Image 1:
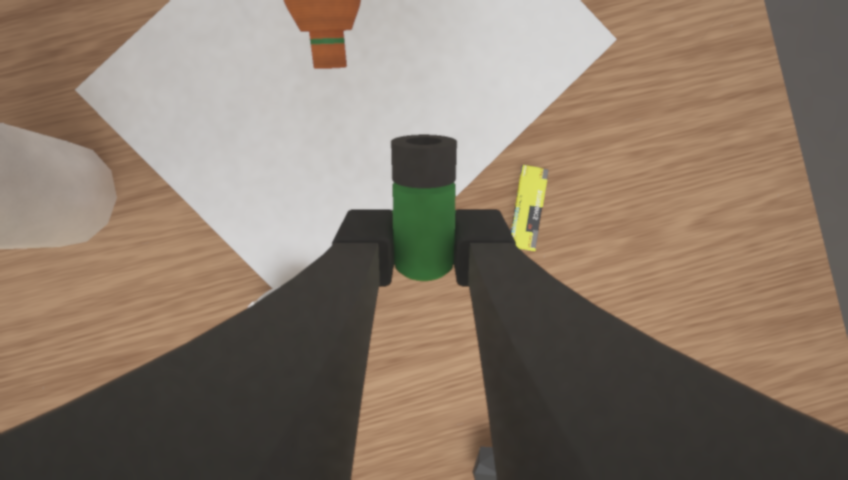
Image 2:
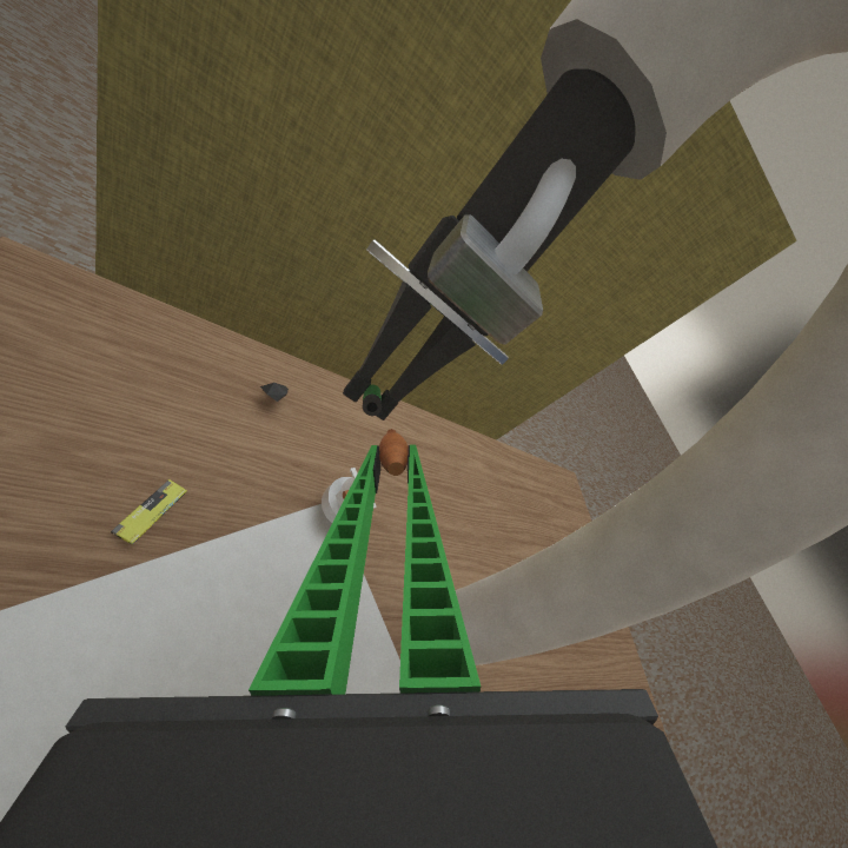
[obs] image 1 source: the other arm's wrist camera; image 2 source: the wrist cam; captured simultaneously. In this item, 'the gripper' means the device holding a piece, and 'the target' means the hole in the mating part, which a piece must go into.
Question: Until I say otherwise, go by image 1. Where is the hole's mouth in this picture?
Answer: (423, 140)

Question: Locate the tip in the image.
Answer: (330, 68)

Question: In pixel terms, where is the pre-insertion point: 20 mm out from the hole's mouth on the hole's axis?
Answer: (423, 3)

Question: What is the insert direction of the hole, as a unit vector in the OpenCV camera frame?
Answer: [0.00, 0.91, 0.42]

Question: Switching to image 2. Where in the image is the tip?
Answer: (391, 432)

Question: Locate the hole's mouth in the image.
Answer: (372, 407)

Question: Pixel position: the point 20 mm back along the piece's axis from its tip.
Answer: (393, 452)

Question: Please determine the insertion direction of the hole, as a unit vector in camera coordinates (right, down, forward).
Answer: [-0.13, -0.44, 0.89]

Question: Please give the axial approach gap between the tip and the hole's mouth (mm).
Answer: 11.0

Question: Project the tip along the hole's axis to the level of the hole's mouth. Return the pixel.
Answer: (390, 424)

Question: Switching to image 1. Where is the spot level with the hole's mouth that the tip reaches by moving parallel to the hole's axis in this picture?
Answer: (336, 137)

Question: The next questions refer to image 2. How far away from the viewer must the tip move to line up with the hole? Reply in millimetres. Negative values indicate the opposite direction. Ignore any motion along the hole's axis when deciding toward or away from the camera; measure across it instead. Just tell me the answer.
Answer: -11.2

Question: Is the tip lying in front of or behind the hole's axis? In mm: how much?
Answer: 11.2 mm behind

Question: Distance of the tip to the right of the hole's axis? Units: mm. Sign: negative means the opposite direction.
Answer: 10.1

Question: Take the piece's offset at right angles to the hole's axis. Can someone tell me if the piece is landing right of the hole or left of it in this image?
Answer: It's landing right of it.

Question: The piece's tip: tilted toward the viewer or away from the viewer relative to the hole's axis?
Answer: toward

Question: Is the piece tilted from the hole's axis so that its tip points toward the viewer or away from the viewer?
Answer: toward

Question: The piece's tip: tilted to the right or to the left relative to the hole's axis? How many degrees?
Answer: 1° left
